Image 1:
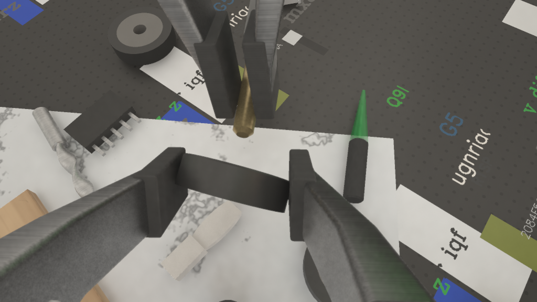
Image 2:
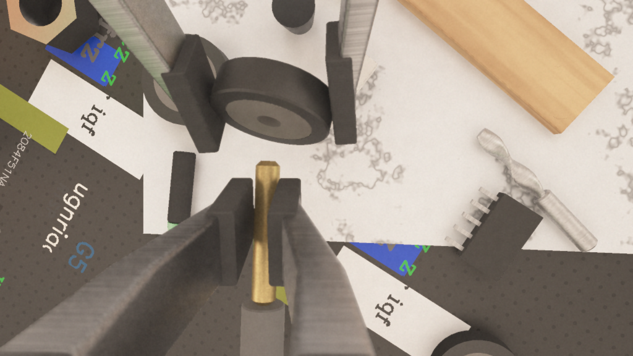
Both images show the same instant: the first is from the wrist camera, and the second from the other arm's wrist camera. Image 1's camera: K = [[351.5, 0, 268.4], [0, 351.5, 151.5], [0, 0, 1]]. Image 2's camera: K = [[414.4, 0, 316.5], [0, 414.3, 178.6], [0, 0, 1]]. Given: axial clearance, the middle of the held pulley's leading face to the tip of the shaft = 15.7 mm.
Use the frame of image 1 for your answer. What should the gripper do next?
Tilt the held pulley's tail end 6 degrees right and 19 degrees towards the camera, pivoting on its leading end. Move the held pulley 1 mm left and 2 mm towards the camera. Then push it straight on.
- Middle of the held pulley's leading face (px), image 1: (238, 168)
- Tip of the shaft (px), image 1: (242, 135)
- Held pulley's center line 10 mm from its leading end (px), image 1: (232, 190)
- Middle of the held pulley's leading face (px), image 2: (269, 121)
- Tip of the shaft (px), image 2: (268, 160)
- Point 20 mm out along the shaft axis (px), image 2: (269, 110)
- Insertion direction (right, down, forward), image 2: [-0.04, 1.00, 0.04]
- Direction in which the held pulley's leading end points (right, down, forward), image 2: [-0.22, 0.94, -0.26]
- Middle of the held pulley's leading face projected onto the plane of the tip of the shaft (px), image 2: (267, 160)
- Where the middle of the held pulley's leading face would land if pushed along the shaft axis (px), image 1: (244, 137)
